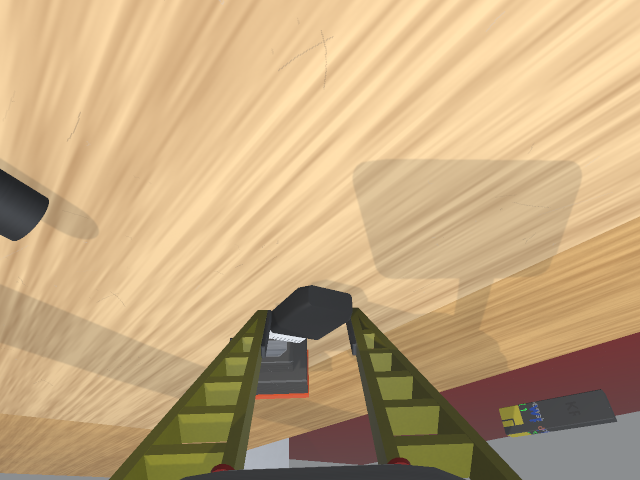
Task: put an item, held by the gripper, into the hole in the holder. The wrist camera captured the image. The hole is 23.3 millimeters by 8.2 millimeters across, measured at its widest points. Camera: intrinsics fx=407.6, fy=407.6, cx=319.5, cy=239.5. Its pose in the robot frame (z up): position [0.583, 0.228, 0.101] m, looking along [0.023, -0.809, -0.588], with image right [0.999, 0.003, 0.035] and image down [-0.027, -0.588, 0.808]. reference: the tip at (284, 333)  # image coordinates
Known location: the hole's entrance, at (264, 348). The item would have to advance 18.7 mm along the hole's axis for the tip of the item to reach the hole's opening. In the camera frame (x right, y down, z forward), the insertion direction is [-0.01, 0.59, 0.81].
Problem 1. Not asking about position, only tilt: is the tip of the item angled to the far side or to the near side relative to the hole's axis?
Far side
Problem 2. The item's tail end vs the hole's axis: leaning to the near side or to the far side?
Near side
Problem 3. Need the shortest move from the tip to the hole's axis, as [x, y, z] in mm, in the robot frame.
[-11.6, 0.1, 0.0]
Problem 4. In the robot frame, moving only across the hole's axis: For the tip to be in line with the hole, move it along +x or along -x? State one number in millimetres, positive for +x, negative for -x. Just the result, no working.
-11.6
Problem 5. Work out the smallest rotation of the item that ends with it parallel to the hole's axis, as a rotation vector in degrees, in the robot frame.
[-4, 0, 28]
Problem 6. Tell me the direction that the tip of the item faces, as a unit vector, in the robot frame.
[-0.48, -0.88, -0.06]
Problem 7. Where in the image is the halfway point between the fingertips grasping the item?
(308, 313)
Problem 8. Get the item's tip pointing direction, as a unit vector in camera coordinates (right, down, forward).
[-0.48, 0.48, 0.73]
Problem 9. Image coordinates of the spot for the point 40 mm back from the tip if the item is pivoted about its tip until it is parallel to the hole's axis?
(279, 294)
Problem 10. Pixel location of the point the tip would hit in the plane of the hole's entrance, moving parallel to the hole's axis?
(286, 347)
